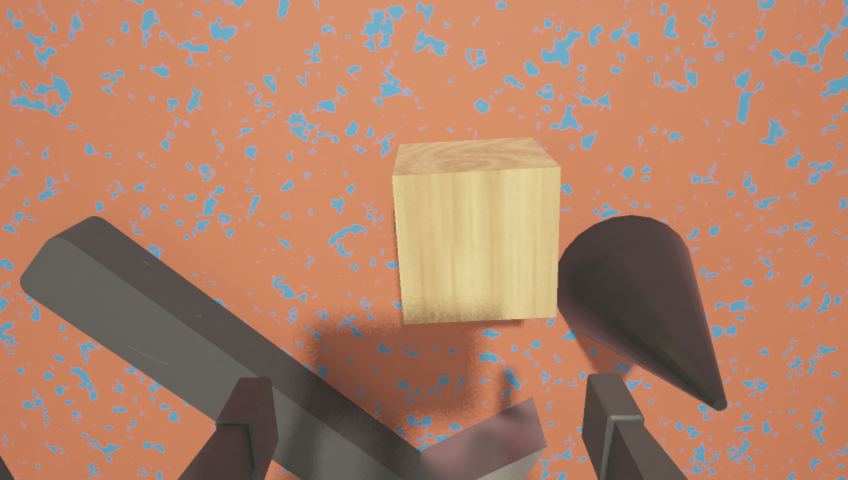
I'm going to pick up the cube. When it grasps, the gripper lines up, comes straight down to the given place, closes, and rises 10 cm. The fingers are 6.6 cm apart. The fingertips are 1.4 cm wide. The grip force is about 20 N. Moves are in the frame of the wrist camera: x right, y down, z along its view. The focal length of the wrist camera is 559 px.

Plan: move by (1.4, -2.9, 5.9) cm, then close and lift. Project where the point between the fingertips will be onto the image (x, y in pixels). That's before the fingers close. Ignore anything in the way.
(470, 260)

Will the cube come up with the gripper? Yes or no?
Yes
